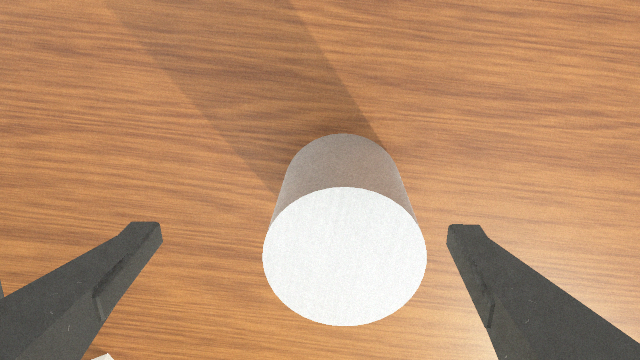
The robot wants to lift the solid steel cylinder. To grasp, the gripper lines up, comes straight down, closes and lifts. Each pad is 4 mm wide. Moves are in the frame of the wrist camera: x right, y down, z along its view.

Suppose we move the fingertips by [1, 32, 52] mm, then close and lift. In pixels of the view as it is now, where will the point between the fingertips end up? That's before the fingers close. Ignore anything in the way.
[308, 294]

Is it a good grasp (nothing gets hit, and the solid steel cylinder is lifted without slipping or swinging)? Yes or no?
No
